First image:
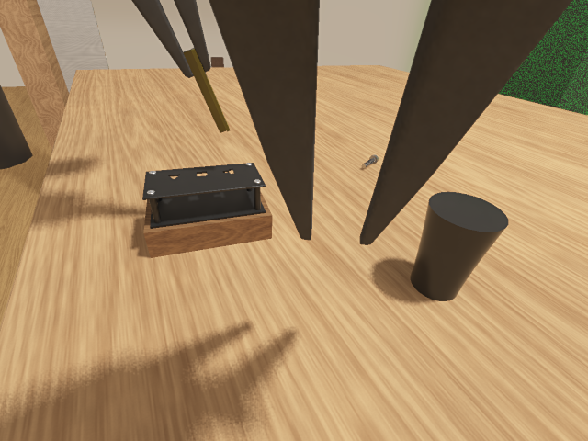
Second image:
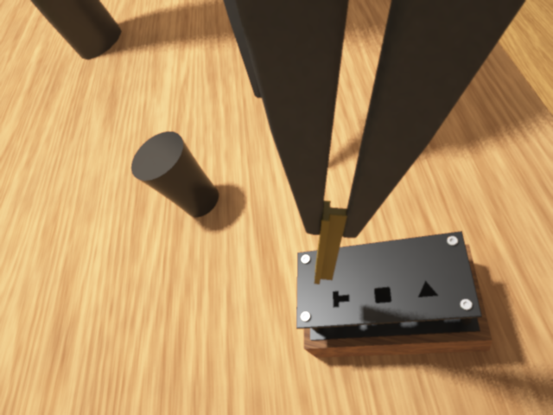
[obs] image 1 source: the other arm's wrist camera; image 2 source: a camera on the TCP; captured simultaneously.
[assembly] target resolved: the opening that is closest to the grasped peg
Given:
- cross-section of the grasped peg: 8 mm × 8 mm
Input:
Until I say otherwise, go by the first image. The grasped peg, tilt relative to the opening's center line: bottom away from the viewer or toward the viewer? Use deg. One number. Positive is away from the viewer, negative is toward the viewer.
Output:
2.1
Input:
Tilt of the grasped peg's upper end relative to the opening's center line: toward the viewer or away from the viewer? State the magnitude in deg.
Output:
Toward, 2.1°
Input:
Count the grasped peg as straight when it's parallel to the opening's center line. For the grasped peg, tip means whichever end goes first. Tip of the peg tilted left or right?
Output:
Right
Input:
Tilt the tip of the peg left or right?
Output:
Left
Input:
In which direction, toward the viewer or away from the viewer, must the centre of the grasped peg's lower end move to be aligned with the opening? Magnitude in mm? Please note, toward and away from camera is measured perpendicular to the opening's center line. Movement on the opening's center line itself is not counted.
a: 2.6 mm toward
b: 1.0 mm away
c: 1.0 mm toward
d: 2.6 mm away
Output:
c
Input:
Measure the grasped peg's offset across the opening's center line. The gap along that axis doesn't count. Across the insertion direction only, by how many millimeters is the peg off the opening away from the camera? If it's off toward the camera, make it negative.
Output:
+1.0 mm
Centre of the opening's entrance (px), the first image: (228, 171)
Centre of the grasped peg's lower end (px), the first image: (224, 130)
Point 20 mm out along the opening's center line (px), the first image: (226, 148)
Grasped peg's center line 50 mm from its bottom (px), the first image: (194, 61)
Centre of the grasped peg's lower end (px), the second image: (323, 276)
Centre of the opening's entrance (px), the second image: (341, 298)
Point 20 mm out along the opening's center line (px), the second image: (331, 285)
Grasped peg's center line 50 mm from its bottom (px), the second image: (333, 221)
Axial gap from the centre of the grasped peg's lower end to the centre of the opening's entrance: 33.5 mm
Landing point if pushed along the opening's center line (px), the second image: (341, 300)
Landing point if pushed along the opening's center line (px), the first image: (227, 170)
